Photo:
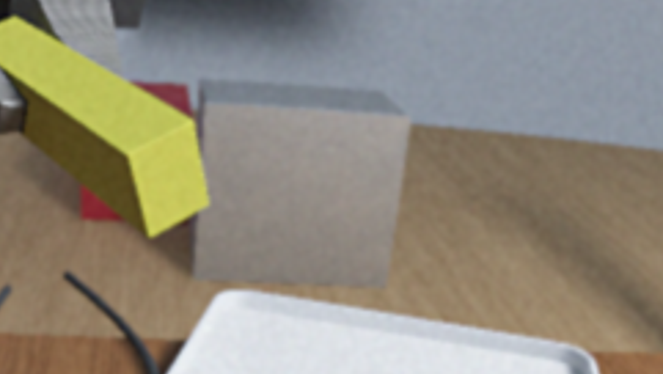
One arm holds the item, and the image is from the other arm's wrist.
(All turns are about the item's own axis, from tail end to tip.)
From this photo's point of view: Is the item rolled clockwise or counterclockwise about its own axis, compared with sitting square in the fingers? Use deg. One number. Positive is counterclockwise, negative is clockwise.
20.6
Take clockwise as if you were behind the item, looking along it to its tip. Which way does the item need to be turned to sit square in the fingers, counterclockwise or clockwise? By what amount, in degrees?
20.6° counterclockwise
